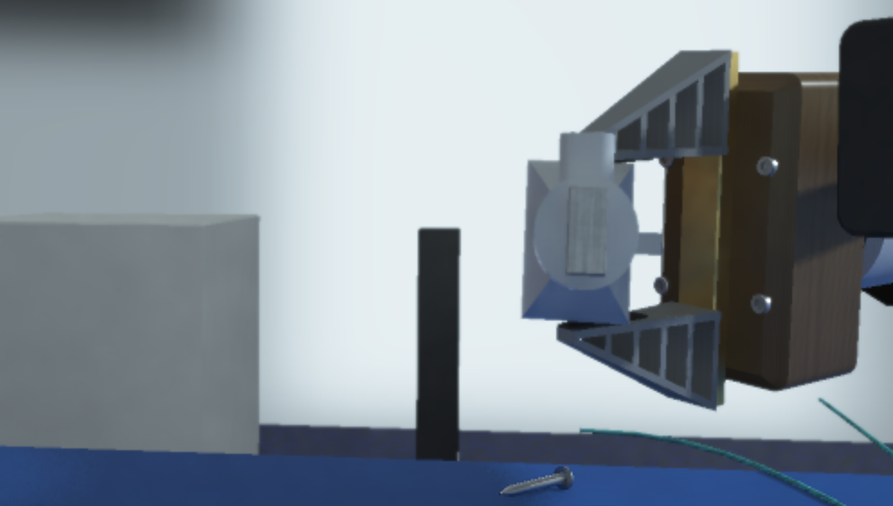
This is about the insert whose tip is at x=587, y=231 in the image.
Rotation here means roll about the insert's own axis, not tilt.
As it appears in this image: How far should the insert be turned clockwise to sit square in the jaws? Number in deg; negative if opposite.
-1
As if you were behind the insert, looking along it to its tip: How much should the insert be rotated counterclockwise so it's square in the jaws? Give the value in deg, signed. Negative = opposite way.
-1
